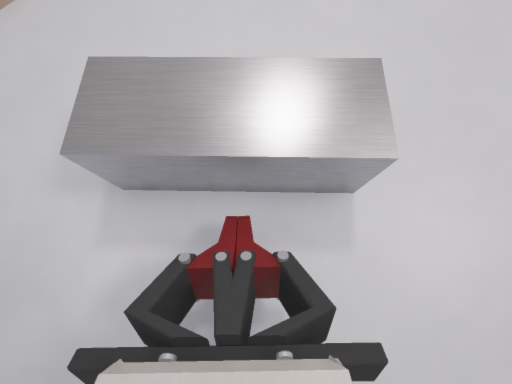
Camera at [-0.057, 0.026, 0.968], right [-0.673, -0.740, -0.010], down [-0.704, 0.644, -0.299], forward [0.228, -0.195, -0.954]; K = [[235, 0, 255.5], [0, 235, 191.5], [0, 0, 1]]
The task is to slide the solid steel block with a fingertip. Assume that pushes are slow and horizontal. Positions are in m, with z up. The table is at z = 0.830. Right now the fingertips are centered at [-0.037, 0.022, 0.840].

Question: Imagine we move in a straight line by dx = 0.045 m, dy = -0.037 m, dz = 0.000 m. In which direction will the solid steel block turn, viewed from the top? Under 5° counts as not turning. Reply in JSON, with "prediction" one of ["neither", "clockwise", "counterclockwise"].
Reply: {"prediction": "neither"}

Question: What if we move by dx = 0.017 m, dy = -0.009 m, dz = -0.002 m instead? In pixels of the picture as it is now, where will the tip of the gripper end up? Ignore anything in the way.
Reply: [231, 199]
